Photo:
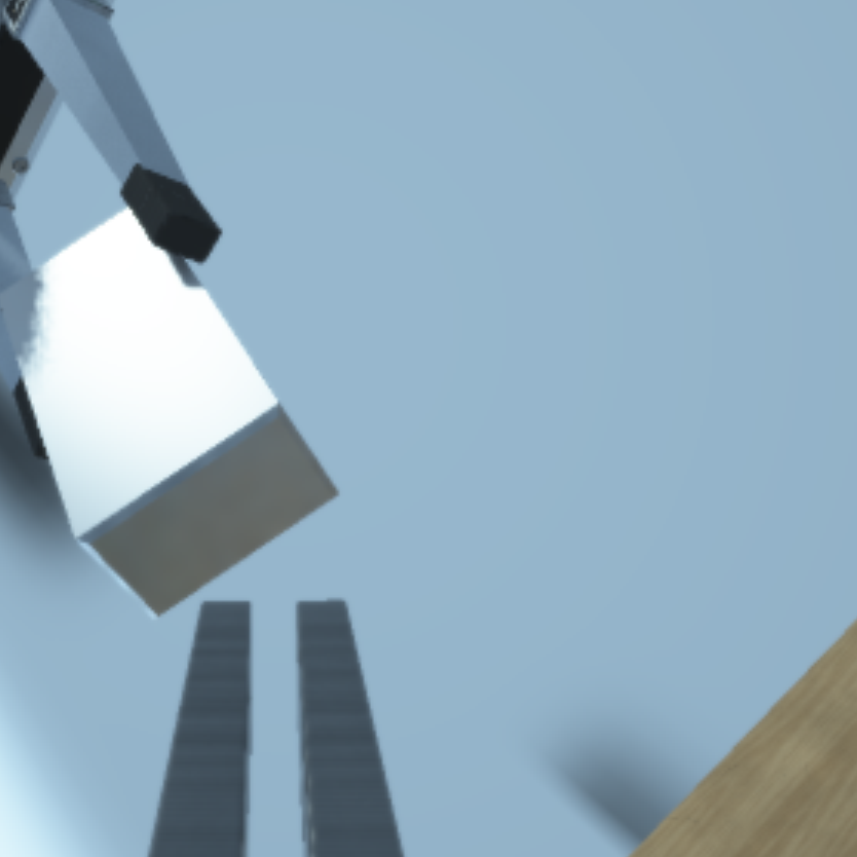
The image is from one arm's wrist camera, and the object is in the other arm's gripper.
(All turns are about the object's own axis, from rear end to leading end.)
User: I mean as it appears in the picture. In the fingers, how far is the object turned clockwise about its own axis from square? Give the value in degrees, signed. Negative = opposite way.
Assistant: +32
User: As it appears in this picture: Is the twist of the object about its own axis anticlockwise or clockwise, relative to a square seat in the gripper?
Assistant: Clockwise
